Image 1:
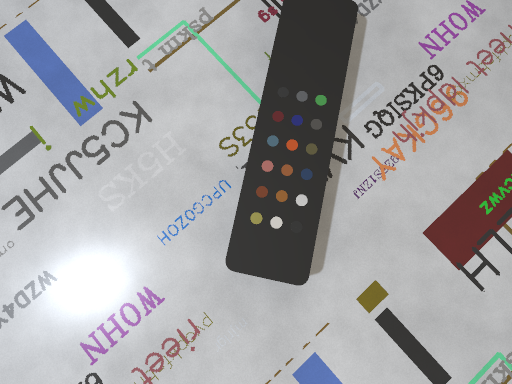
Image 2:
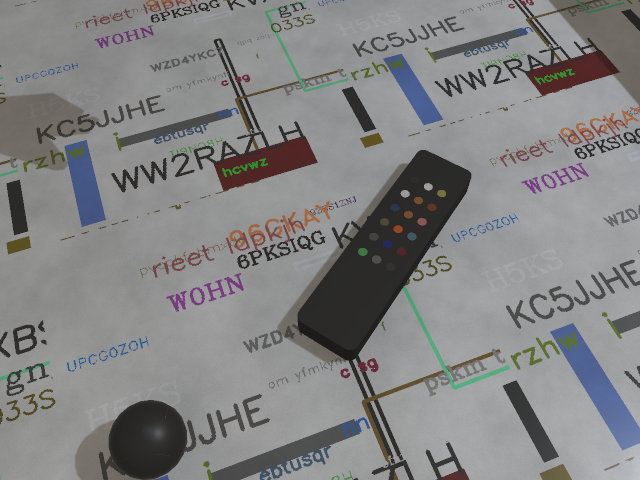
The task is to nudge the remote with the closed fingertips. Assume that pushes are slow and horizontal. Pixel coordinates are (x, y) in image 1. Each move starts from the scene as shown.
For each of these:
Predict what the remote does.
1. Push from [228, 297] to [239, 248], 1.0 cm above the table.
It slides along with almost no turn.
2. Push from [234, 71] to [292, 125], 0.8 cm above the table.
It slides, and turns clockwise by about 15° (seen from above).
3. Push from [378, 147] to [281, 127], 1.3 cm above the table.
It slides along with almost no turn.
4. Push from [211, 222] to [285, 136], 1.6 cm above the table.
It slides, and turns counterclockwise by about 15° (seen from above).
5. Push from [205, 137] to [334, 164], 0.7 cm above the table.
It slides, and turns counterclockwise by about 40° (seen from above).
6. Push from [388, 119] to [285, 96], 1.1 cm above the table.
It slides, and turns counterclockwise by about 20° (seen from above).
